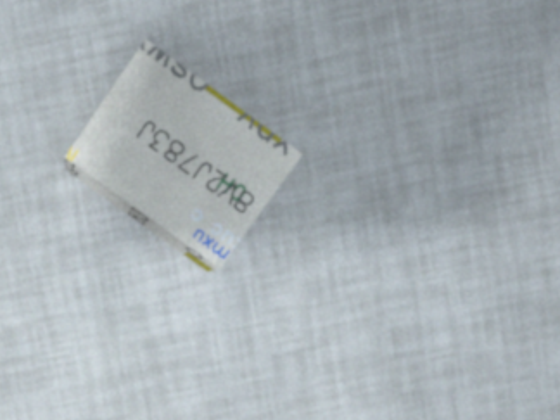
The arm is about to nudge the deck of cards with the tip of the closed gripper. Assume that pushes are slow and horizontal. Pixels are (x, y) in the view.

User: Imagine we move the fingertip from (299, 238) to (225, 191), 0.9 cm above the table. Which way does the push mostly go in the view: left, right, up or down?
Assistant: left

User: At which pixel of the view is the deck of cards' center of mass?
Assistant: (178, 162)

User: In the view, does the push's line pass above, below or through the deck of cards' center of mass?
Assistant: Through it

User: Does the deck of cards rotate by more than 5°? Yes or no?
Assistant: No
